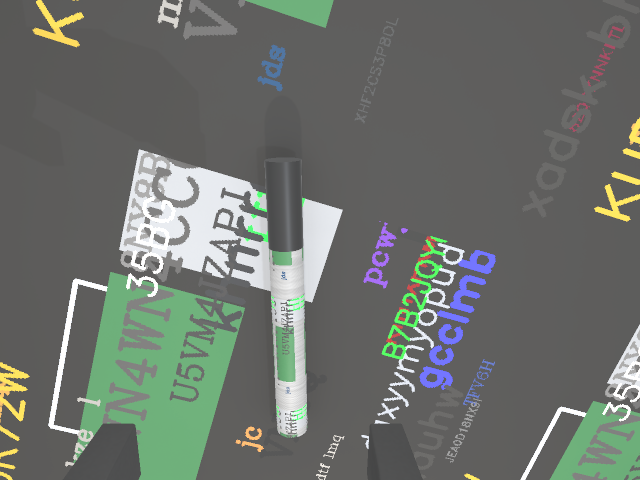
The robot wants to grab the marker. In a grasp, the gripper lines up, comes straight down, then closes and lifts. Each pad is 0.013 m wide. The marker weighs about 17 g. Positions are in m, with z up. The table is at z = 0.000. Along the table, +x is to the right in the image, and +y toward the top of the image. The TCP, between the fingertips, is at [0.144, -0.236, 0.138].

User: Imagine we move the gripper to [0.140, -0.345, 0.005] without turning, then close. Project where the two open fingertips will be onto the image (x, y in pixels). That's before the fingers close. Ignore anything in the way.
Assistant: [239, 440] and [324, 440]

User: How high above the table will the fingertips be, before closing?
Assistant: 0.005 m

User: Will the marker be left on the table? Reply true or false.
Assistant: true

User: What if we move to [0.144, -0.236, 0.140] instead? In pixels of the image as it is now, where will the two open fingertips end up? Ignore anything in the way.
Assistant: [136, 454] and [368, 454]

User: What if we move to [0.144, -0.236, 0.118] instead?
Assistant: [167, 388] and [357, 388]

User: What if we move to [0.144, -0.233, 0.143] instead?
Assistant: [127, 455] and [371, 454]

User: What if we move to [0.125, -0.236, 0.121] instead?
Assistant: [84, 396] and [280, 397]

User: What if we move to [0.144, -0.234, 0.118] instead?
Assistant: [166, 382] and [358, 382]
